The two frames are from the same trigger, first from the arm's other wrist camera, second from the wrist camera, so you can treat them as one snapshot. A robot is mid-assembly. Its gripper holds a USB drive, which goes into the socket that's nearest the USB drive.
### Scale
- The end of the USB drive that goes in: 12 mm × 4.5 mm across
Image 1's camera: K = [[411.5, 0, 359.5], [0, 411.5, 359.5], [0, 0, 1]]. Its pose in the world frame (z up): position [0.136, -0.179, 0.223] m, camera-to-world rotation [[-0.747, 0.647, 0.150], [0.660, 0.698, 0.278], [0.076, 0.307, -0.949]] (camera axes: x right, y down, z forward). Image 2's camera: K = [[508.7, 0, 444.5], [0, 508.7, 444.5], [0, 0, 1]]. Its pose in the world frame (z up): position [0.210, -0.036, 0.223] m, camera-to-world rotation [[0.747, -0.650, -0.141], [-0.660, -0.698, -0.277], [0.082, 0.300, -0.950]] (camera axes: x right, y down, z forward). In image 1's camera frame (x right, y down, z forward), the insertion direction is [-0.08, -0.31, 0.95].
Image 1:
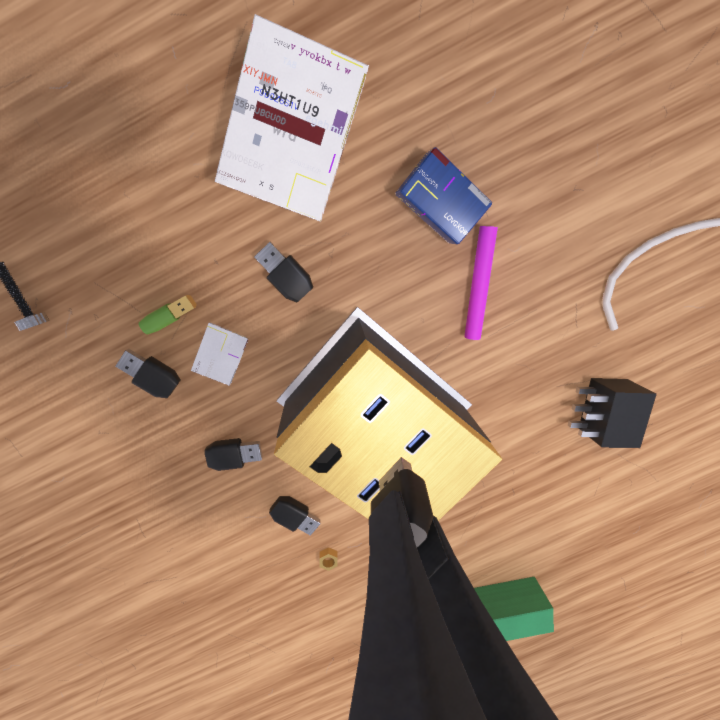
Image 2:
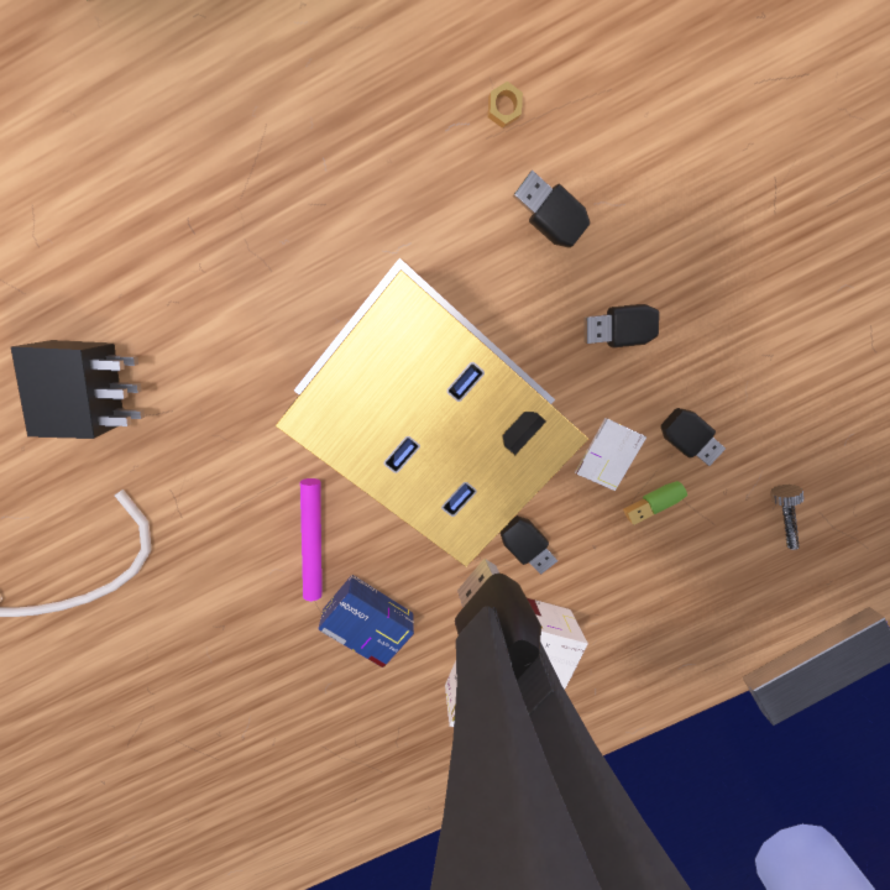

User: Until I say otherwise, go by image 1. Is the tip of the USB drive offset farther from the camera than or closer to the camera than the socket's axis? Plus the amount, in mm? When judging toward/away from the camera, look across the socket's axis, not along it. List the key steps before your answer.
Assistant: Image 1: tip at (394, 472), socket at (375, 408)
Image 2: tip at (476, 577), socket at (459, 499)
Let g be the gap along the axis, d the offset away from image 1's camera, and s the offset to the right in image 1
s ≈ 1.0 mm
In image 1 it looks 22.4 mm out along the axis: 0.43 g + 0.9 d - 0.01 s = 22.4
In image 2 it looks 21.8 mm out along the axis: 0.41 g - 0.91 d = 21.8
Solving: g = 52.6 mm, d = -0.2 mm
Final answer: 0.2 mm closer
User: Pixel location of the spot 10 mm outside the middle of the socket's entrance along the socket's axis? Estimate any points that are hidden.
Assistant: (377, 418)
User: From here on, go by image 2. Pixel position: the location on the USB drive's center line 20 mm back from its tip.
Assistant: (495, 624)
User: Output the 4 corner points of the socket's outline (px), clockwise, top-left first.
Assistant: (465, 482), (475, 491), (453, 515), (442, 507)
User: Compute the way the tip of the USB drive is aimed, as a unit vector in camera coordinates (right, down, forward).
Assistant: [-0.17, -0.31, 0.94]
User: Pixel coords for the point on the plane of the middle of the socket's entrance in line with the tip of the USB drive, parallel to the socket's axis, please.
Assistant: (456, 500)
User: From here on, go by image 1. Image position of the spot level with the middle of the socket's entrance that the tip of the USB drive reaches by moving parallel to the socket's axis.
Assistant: (377, 407)
